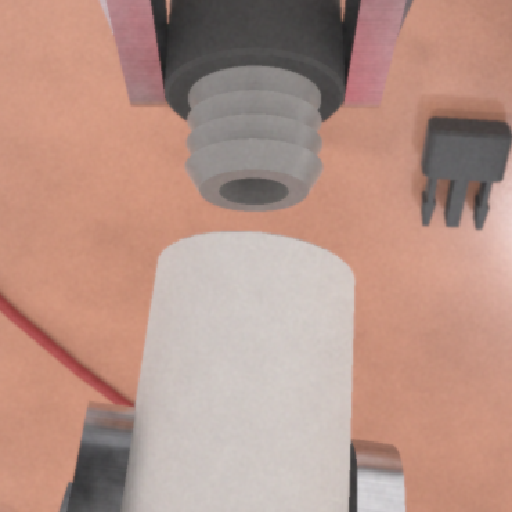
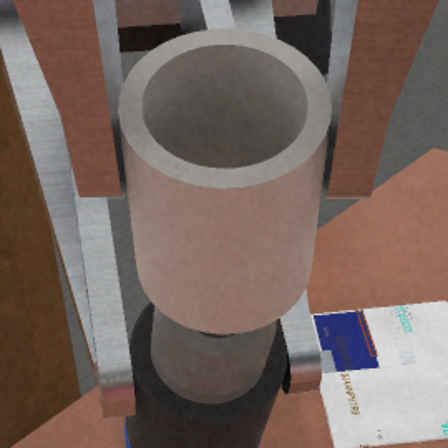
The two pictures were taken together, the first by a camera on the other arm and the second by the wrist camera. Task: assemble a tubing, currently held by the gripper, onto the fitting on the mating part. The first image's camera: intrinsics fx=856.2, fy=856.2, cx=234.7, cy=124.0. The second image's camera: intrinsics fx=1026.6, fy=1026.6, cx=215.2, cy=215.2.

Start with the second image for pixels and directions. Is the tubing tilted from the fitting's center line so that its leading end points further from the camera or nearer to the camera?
Nearer
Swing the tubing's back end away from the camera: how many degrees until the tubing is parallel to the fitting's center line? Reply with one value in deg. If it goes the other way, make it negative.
-3
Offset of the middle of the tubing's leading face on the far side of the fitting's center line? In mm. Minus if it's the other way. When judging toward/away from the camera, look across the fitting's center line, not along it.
1.9
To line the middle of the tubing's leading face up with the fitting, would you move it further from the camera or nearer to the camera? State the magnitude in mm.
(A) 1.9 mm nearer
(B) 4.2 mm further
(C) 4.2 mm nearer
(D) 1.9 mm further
A
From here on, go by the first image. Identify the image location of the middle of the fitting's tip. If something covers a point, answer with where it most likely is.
(253,191)
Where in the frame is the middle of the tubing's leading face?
(255,272)
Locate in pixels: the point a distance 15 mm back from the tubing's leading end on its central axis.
(243,401)
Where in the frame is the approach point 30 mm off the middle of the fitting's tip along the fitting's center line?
(251,443)
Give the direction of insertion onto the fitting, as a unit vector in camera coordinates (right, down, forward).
[0.02, -0.89, 0.46]
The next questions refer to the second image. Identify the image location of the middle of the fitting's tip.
(217,309)
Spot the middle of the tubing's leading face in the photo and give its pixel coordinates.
(224,258)
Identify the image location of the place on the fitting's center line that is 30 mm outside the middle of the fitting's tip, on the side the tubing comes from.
(240,193)
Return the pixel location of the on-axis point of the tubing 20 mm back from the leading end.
(224,163)
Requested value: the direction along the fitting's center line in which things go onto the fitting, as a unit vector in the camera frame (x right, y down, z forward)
[-0.09, 0.53, 0.85]
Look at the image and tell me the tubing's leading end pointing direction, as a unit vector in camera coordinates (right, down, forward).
[0.00, 0.59, 0.81]
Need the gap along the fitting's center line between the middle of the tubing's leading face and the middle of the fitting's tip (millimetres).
11.1
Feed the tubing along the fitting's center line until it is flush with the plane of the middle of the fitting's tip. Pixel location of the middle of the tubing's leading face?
(216,297)
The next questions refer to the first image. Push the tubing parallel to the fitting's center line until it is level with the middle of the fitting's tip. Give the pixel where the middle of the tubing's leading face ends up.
(256,185)
